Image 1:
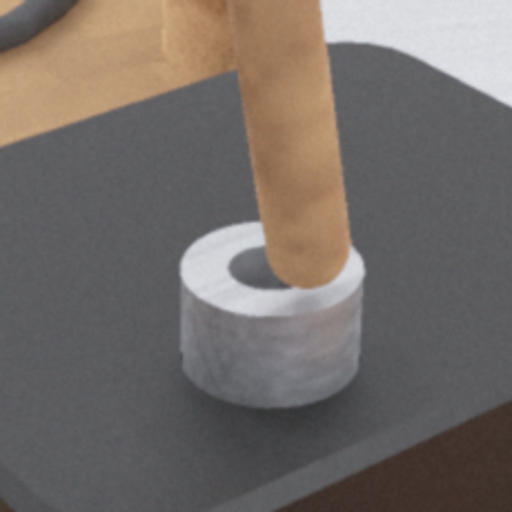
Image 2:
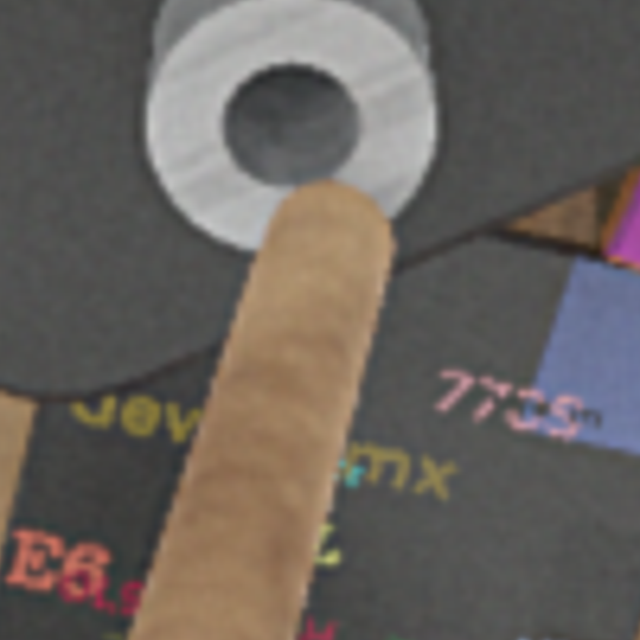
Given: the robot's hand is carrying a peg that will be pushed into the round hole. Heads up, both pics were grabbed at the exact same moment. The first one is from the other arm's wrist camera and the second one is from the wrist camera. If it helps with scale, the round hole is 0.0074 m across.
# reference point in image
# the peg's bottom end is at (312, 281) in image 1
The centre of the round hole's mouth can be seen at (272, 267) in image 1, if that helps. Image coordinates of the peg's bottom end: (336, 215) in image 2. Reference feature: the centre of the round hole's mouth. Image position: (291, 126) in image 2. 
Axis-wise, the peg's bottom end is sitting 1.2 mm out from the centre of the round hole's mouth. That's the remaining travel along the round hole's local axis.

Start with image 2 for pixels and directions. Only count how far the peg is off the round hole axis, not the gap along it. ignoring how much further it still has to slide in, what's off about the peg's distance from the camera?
it's too far

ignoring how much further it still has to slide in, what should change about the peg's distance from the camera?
make it closer

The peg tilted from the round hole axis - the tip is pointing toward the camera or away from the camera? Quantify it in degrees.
Toward, 1°

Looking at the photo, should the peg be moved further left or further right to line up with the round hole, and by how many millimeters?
Further left, 2.3 mm

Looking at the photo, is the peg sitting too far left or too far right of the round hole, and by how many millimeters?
Too far right, 2.3 mm

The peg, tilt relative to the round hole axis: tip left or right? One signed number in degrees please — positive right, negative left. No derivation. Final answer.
9
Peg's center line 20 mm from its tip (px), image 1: (281, 57)
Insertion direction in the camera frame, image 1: [0.01, 0.78, 0.63]
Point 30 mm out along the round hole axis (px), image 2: (296, 413)
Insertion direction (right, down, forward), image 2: [0.02, -0.50, 0.87]
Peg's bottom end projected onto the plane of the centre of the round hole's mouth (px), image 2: (336, 205)
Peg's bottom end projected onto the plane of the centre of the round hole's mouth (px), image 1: (312, 293)

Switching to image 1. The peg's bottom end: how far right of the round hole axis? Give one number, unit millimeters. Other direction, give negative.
3.4

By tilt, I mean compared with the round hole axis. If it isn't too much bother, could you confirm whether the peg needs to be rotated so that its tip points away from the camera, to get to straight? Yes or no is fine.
No
